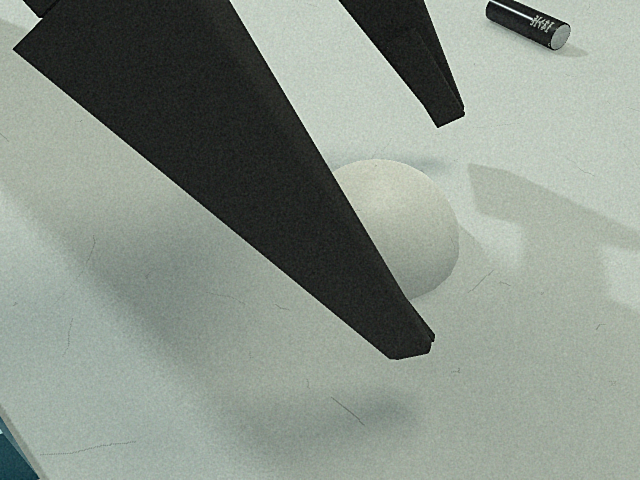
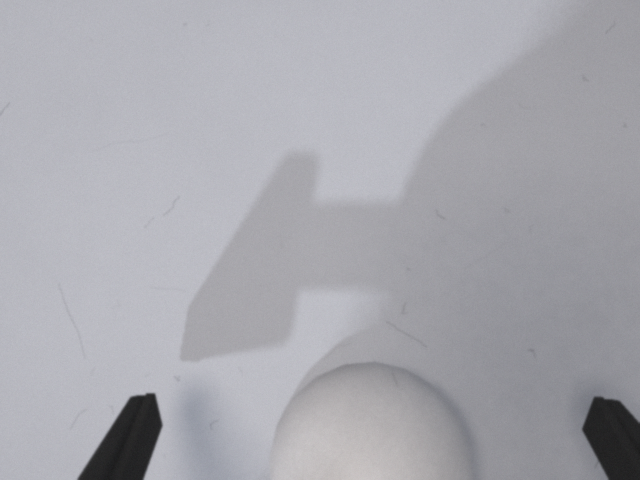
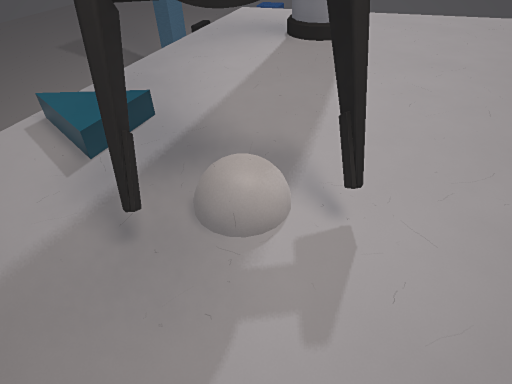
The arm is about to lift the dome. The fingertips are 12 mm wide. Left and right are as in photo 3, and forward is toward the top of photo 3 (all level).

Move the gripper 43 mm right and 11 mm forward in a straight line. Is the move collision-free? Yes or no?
No
